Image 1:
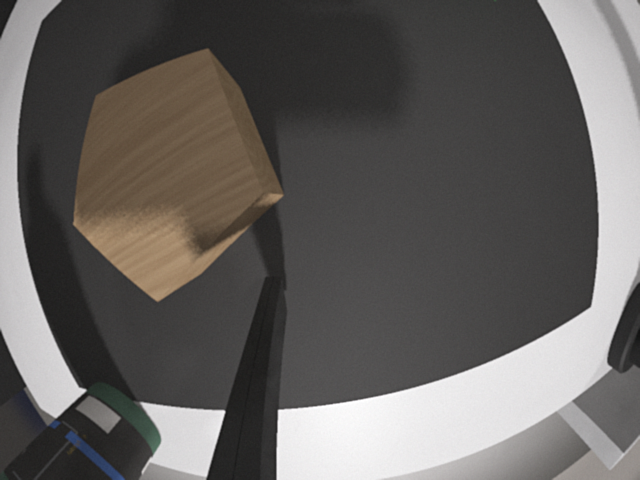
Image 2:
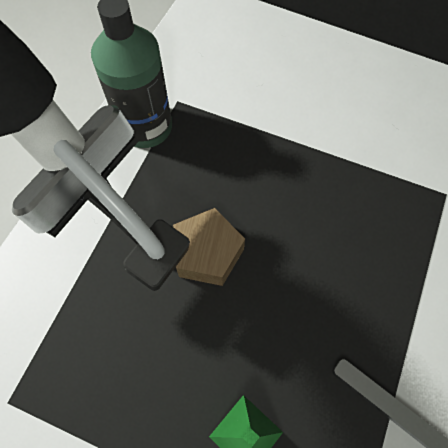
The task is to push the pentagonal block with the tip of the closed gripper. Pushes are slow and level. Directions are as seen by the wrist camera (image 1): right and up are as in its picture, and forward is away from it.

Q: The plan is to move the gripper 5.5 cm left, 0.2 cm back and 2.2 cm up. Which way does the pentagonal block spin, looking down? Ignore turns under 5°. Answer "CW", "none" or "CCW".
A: CW

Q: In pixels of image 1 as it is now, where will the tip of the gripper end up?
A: (145, 230)

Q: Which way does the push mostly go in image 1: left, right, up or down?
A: left
